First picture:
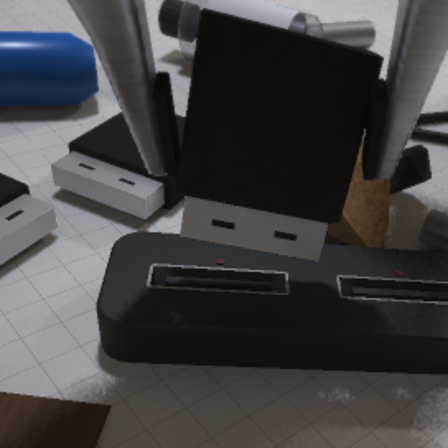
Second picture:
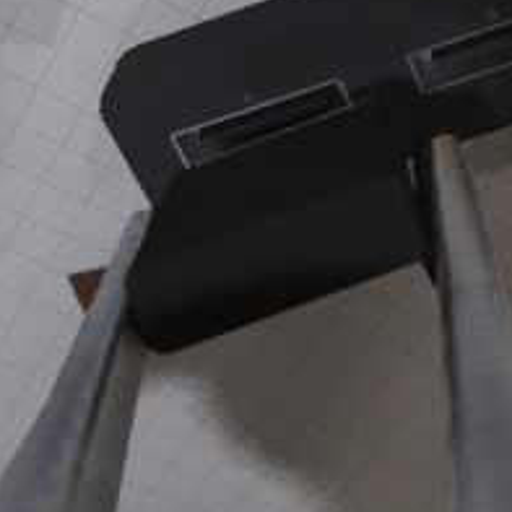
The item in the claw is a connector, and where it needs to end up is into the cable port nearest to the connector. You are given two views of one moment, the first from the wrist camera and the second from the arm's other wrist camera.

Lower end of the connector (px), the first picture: (250, 244)
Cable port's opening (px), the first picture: (219, 279)
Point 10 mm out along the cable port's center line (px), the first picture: (221, 245)
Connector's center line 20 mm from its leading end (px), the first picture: (268, 156)
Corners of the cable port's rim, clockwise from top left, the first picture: (153, 265), (285, 273), (286, 293), (149, 285)
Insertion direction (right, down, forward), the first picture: [-0.14, 0.73, 0.67]
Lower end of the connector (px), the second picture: (292, 147)
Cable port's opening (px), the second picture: (262, 125)
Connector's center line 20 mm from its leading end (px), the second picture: (285, 192)
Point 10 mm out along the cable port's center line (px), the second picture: (257, 159)
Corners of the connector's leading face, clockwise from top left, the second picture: (196, 161), (372, 96), (387, 134), (212, 199)
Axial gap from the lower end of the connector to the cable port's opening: 0.0106 m
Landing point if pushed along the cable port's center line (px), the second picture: (295, 112)
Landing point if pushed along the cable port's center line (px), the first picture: (247, 280)
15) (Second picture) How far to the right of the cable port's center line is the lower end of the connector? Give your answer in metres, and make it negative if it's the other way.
0.0054
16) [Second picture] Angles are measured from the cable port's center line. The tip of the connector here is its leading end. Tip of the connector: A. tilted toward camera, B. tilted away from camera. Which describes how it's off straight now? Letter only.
B
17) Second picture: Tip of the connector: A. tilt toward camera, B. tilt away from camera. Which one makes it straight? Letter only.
A
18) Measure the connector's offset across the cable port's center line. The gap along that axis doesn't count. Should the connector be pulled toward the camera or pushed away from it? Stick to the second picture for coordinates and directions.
pushed
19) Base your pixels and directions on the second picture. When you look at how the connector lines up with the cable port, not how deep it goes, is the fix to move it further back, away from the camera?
Yes
